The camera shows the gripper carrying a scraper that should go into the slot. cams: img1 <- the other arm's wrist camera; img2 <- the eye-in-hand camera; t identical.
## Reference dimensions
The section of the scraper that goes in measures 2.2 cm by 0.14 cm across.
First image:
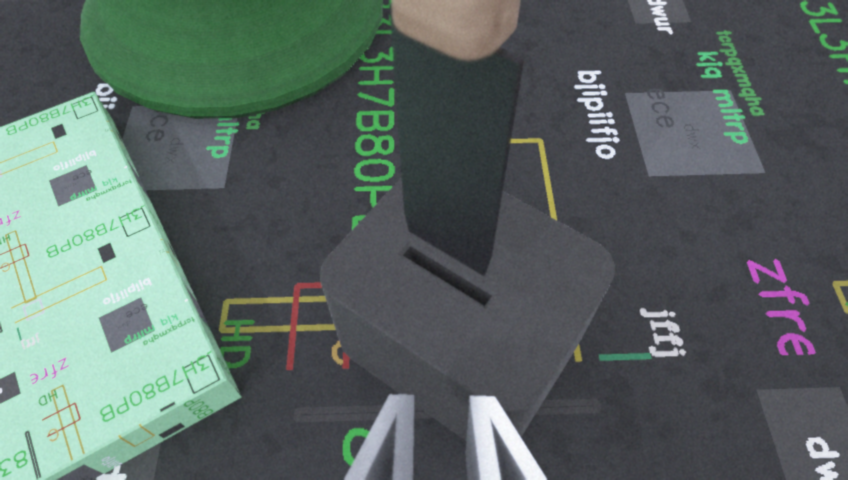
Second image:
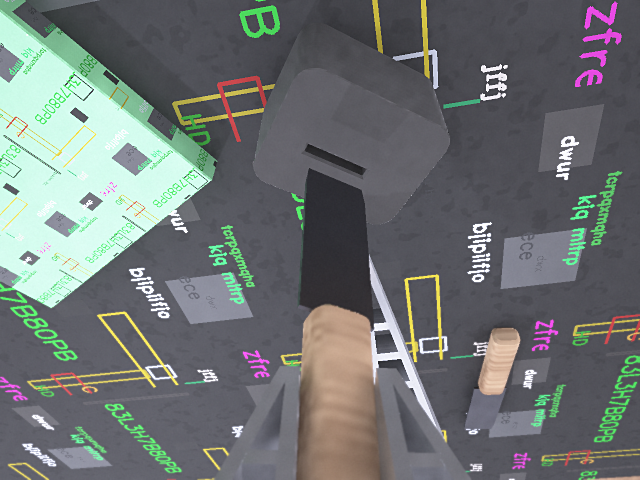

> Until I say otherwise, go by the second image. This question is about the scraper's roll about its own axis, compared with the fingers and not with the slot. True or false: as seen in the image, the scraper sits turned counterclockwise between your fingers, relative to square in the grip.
False
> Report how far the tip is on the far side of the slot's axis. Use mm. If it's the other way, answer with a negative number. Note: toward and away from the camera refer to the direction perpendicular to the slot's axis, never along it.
0.5
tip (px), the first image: (446, 252)
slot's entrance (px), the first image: (446, 273)
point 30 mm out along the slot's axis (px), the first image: (450, 199)
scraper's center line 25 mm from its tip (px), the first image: (448, 184)
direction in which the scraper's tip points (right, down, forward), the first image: [0.01, 0.53, 0.85]
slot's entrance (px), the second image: (336, 161)
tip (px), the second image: (335, 179)
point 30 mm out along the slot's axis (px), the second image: (336, 214)
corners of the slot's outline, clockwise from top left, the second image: (308, 145), (367, 170), (362, 177), (304, 152)
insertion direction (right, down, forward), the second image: [0.01, -0.68, 0.73]
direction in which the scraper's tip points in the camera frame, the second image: [0.01, -0.68, 0.73]
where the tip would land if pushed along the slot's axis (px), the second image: (335, 162)
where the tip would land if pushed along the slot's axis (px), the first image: (445, 275)
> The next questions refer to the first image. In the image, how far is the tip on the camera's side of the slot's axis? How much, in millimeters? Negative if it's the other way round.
0.5
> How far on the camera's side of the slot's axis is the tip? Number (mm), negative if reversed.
0.5
